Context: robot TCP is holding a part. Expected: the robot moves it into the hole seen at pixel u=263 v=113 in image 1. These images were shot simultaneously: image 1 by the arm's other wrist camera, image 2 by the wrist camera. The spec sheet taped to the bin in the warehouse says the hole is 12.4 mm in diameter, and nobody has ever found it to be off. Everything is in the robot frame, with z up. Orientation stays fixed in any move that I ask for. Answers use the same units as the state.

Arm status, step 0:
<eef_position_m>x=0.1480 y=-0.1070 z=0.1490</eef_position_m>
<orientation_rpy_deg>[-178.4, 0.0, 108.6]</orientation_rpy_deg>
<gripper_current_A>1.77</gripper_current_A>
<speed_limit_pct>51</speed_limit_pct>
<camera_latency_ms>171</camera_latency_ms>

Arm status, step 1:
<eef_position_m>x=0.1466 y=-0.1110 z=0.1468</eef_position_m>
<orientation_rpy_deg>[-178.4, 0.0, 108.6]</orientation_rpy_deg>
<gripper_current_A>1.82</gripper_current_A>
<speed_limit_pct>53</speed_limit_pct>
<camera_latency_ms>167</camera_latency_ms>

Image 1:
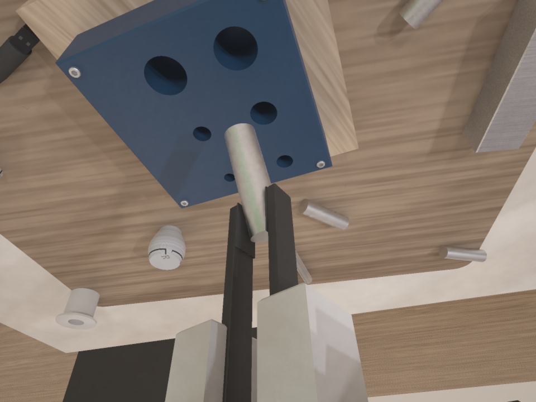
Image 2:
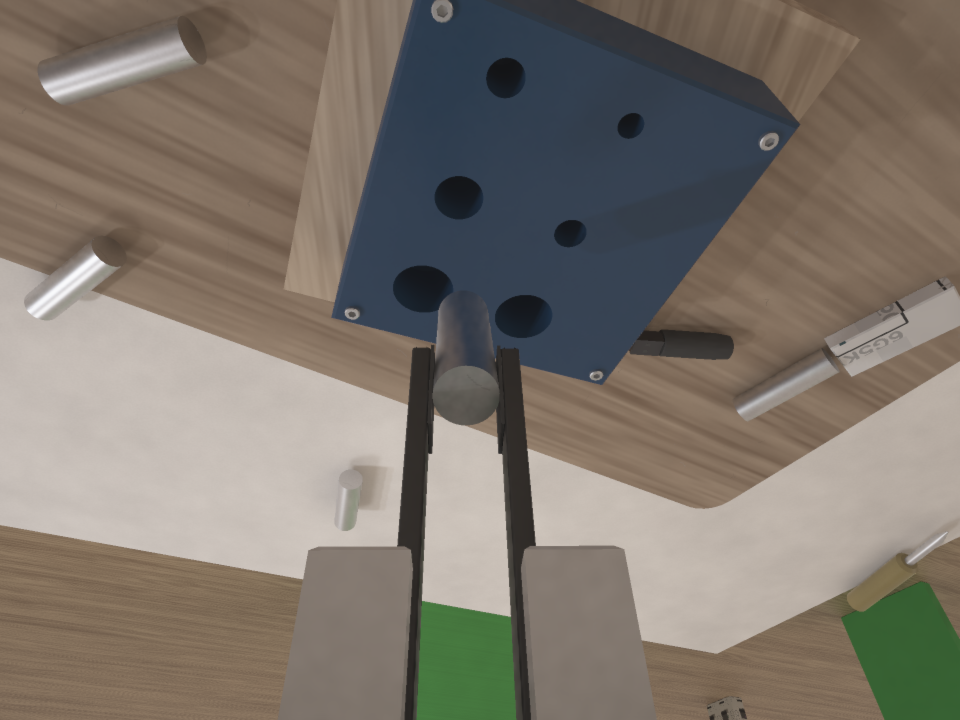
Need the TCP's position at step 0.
x=0.1480 y=-0.1070 z=0.1490
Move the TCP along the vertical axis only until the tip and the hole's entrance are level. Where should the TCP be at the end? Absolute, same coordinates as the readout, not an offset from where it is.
x=0.1466 y=-0.1110 z=0.1186
